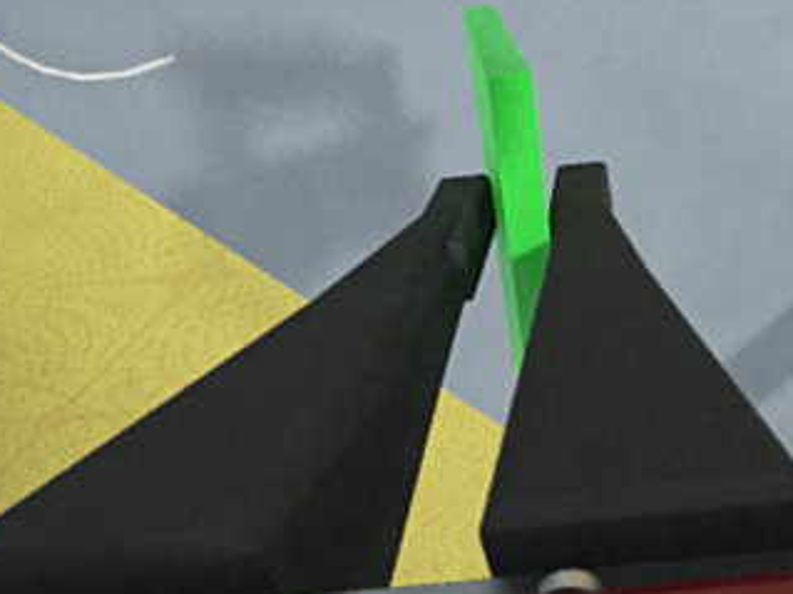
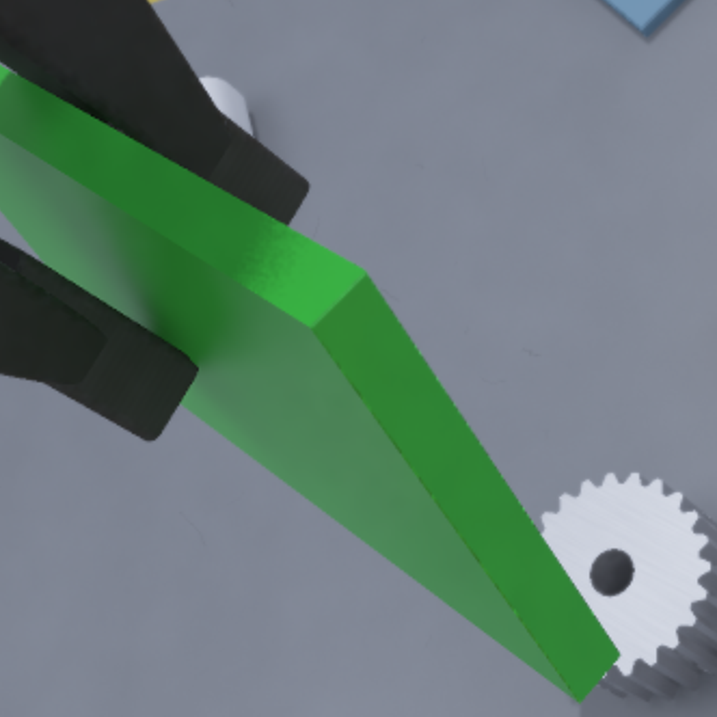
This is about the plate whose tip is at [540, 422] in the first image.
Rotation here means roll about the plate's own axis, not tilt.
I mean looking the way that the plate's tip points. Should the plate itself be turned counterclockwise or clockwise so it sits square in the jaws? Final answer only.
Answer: clockwise
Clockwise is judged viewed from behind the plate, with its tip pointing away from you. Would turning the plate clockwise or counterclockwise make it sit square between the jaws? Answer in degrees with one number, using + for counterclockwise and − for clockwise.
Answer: -15
